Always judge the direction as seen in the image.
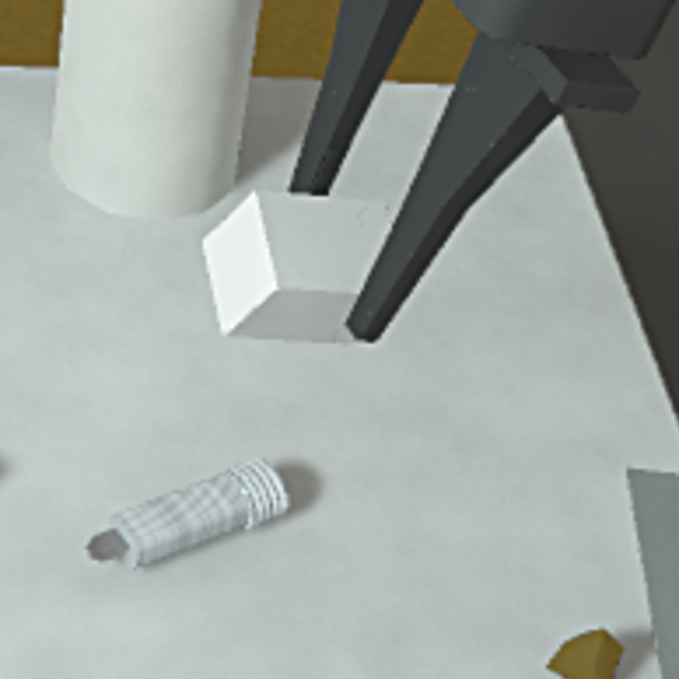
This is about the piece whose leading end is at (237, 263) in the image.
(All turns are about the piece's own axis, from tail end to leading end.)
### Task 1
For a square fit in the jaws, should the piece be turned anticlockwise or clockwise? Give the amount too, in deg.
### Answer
anticlockwise, 25°
